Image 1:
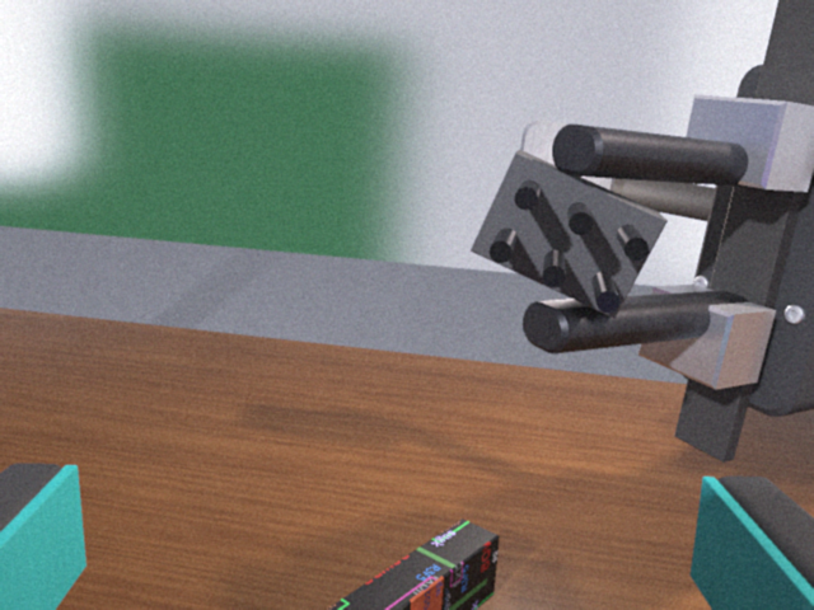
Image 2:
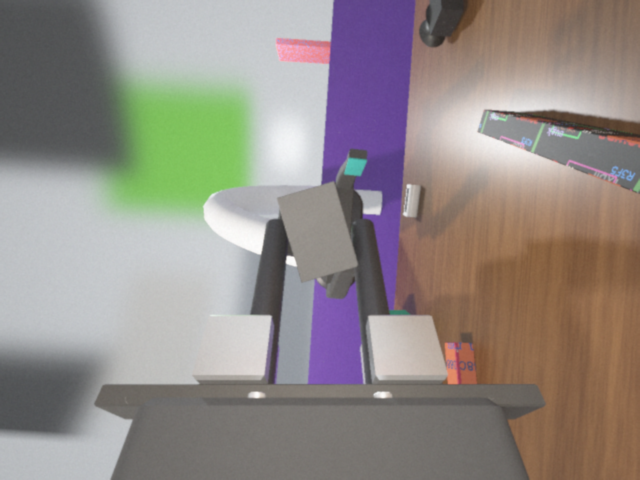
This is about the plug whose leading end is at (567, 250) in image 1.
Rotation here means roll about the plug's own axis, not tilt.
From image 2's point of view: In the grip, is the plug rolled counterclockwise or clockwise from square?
counterclockwise
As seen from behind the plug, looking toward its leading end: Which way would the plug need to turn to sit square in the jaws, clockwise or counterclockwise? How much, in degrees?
16.3 degrees clockwise
